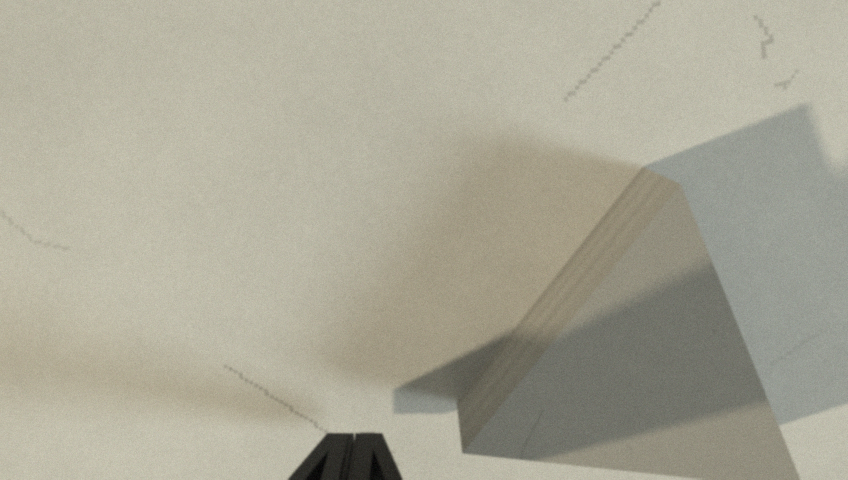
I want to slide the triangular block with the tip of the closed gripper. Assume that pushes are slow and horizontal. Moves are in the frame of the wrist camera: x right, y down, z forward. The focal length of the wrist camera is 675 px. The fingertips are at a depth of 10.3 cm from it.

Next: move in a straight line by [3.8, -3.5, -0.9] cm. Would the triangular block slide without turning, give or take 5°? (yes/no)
no

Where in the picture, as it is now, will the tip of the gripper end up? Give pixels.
[620, 212]
